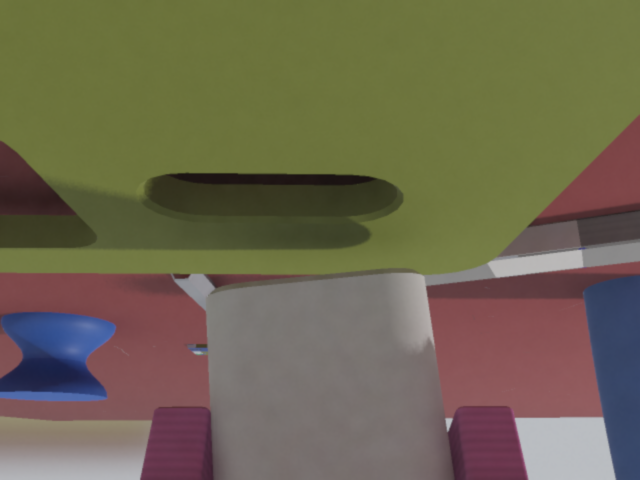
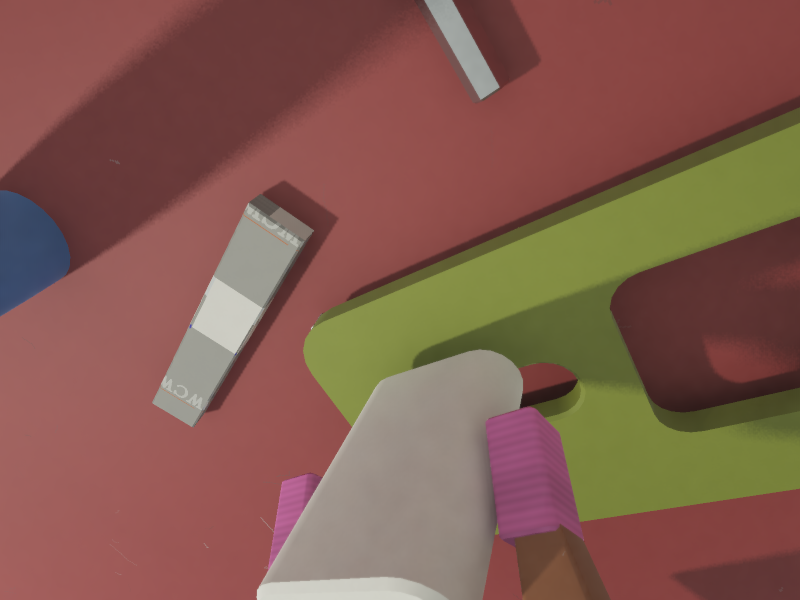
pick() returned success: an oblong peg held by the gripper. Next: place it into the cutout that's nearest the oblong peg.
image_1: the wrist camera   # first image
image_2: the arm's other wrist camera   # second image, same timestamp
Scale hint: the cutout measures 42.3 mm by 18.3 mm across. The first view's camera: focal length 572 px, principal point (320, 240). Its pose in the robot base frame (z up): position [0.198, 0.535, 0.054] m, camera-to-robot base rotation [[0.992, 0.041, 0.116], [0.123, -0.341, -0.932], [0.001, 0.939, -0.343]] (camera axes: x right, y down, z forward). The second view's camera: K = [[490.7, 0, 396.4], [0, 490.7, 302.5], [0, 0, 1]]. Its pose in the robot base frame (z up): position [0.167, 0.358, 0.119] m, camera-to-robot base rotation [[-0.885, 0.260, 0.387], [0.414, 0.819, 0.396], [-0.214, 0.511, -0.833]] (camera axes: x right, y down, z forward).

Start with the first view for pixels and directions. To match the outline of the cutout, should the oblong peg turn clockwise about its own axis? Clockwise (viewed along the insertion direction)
Yes

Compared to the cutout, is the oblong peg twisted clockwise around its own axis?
No
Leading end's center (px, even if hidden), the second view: (444, 389)
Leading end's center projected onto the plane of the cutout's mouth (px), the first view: (314, 236)
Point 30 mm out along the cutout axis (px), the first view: (265, 384)
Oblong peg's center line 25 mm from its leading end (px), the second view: (415, 462)
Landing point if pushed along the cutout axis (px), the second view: (449, 365)
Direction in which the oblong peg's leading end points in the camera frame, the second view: [0.33, -0.48, 0.81]
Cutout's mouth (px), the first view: (271, 200)

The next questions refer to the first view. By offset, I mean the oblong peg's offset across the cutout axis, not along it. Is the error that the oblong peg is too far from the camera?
Yes

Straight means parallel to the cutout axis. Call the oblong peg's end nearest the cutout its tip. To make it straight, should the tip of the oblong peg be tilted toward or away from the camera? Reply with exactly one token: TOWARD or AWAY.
AWAY

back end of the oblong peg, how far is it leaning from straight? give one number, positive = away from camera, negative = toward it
+4°
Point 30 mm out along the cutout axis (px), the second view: (497, 495)

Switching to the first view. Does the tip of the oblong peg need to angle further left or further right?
Further right
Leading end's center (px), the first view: (314, 283)
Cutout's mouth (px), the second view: (502, 404)
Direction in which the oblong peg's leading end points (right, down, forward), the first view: [-0.10, -0.96, 0.27]

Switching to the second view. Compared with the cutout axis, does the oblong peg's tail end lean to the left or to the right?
Left

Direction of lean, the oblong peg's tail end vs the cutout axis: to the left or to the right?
Left
